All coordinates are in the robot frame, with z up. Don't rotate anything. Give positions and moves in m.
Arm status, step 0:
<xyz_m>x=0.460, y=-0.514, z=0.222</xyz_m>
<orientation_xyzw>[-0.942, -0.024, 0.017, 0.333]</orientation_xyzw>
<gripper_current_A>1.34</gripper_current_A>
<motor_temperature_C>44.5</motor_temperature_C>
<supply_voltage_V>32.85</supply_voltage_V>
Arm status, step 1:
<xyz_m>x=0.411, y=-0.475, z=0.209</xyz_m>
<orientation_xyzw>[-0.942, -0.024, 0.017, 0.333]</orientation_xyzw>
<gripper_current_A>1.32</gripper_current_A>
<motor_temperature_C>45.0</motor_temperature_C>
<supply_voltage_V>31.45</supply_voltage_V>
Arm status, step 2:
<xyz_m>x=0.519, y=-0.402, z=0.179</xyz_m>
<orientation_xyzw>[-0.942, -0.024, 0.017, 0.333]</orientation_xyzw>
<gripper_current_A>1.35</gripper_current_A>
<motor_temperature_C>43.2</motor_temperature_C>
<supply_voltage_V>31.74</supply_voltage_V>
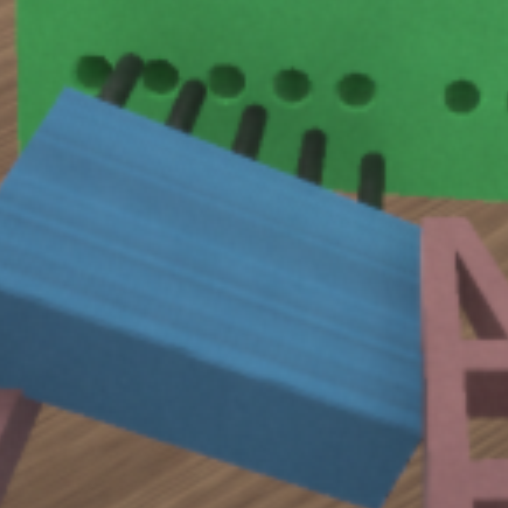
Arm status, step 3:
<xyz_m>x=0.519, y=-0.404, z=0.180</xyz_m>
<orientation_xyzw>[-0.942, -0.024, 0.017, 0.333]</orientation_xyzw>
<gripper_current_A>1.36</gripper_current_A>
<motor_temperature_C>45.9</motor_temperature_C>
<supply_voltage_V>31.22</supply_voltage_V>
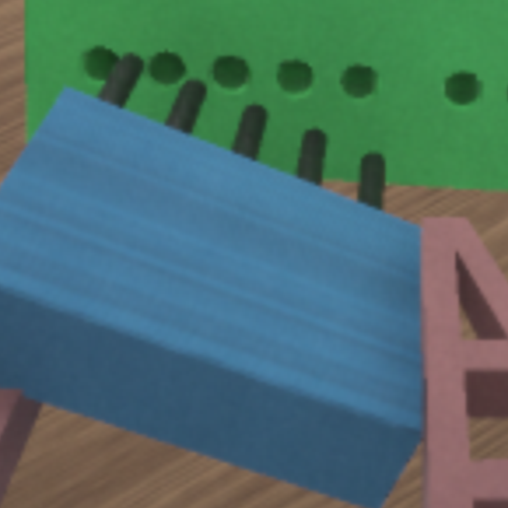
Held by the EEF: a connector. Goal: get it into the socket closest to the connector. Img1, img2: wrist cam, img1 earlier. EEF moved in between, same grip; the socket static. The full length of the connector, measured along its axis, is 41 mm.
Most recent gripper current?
1.36 A
